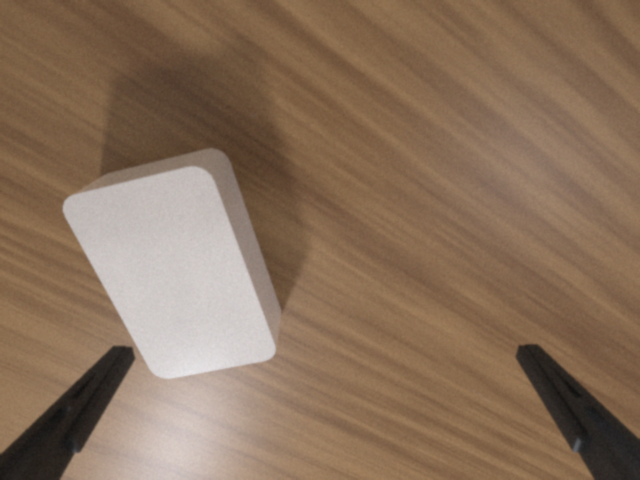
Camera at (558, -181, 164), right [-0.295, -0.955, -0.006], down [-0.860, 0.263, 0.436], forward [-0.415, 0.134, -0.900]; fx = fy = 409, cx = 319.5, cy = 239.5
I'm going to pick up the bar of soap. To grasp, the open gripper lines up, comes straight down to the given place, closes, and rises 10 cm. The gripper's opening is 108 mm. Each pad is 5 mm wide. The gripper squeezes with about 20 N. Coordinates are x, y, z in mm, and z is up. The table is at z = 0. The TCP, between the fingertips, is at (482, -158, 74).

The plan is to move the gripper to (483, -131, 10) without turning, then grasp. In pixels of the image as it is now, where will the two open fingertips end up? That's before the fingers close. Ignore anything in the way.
(139, 263) and (389, 262)

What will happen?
A finger hits the bar of soap on the way in.
